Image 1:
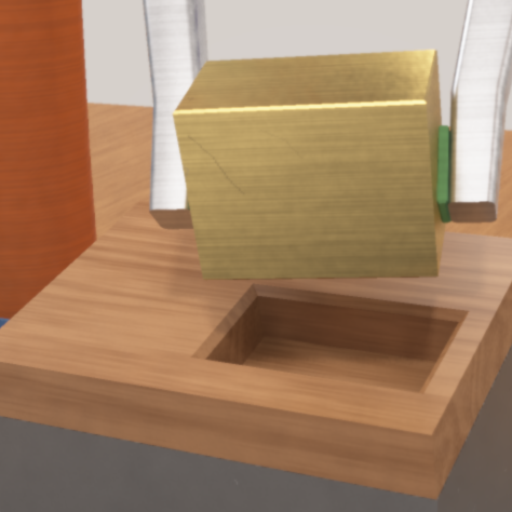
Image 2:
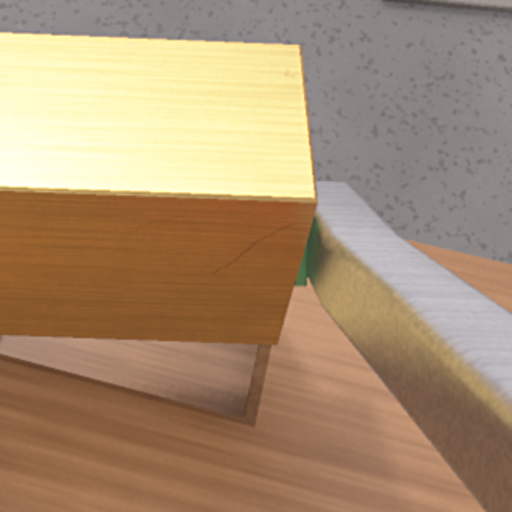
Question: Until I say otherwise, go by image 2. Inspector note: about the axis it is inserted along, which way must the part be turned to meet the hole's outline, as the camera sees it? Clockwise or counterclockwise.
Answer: clockwise
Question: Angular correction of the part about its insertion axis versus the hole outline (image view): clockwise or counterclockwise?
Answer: clockwise
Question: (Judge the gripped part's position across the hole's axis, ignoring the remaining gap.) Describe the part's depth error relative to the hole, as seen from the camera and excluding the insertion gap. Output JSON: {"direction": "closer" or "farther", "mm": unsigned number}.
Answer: {"direction": "closer", "mm": 4}
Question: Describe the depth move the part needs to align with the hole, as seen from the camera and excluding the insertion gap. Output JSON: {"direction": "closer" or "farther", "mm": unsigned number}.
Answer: {"direction": "farther", "mm": 4}
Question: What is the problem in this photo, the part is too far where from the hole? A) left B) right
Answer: A
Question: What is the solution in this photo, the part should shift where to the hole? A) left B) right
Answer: B
